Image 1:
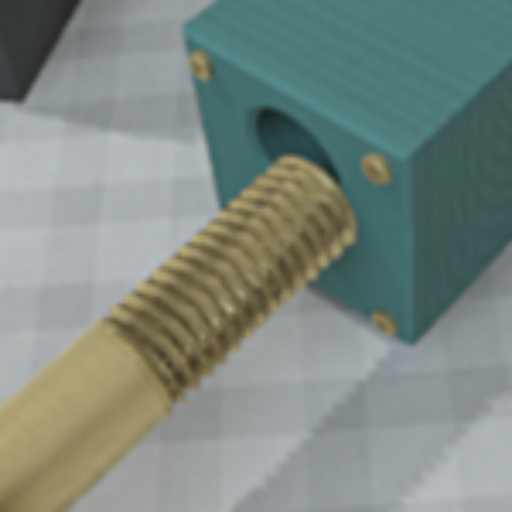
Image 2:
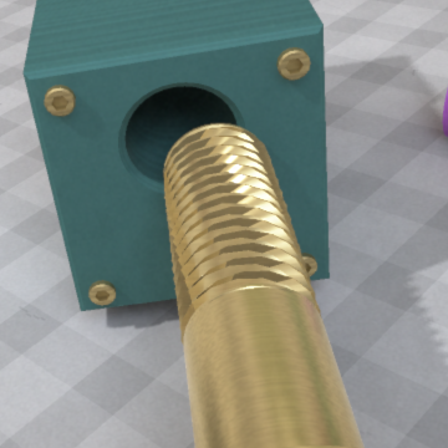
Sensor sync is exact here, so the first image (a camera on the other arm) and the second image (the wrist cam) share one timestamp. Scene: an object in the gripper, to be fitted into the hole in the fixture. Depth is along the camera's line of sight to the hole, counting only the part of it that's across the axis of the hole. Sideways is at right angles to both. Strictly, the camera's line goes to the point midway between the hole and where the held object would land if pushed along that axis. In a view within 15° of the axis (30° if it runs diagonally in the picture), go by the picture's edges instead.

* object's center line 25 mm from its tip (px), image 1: (220,288)
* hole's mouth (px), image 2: (182,141)
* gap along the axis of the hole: 0.2 mm
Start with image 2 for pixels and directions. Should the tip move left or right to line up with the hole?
left
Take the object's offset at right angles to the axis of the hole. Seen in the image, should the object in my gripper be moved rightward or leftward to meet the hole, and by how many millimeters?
Leftward, 5.0 mm
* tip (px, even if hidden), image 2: (215,168)
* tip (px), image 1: (317,198)
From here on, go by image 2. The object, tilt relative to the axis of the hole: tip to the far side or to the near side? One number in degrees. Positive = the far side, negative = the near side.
0
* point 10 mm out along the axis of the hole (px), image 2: (186,169)
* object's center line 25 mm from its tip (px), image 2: (233,248)
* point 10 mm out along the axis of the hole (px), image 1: (253,193)
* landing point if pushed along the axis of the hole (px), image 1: (318,198)
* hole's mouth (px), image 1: (292,159)
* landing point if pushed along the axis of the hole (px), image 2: (215,168)
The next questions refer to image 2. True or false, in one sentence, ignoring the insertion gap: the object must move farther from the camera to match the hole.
False, it must not move farther from the camera.
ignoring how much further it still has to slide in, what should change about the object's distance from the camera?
make it closer
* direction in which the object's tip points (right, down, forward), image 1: [0.65, -0.59, 0.48]
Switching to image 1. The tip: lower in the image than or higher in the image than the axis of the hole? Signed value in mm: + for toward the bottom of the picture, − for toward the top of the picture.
8.1
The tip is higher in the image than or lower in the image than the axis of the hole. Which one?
lower
